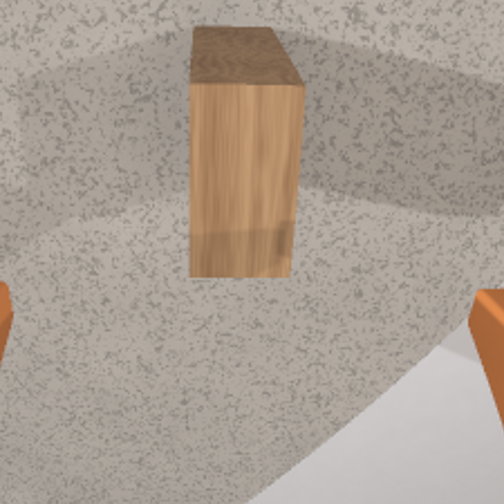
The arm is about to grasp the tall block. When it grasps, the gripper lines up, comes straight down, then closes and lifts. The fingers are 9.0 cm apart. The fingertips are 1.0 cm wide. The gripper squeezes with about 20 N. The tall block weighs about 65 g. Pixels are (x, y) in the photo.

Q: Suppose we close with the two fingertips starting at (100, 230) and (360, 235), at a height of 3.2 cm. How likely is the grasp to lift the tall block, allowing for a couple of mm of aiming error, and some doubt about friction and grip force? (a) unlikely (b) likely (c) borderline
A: c
